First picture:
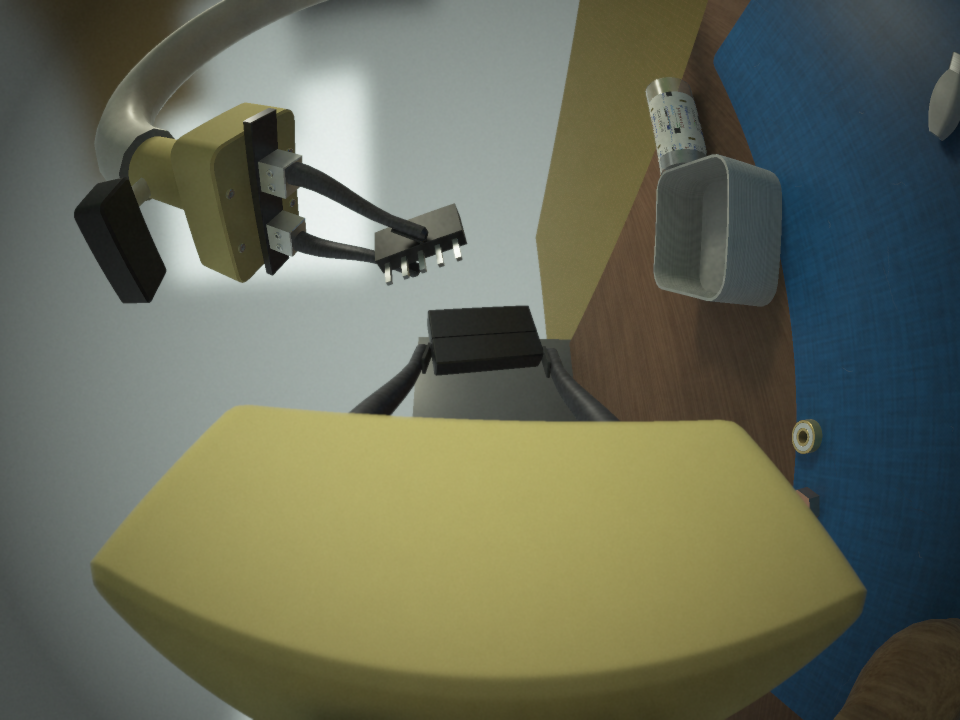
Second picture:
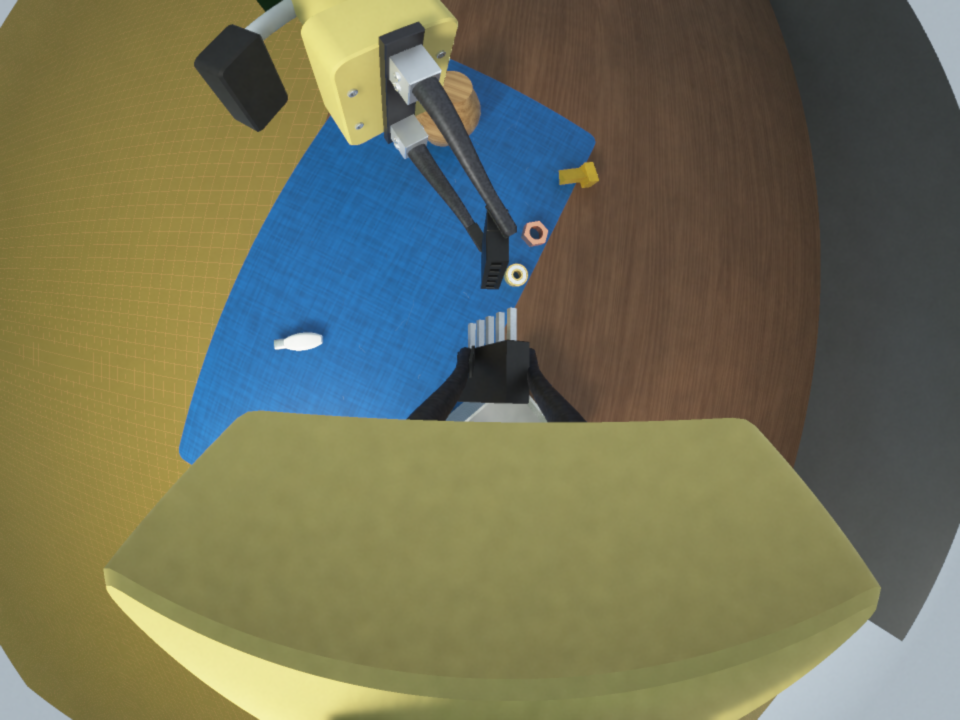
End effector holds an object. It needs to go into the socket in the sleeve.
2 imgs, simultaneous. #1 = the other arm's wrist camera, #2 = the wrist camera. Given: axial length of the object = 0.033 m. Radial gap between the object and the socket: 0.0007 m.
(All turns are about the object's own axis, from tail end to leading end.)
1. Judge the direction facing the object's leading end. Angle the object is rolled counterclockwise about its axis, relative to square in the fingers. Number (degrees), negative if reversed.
29

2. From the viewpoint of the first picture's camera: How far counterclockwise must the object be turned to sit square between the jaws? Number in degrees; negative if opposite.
-29
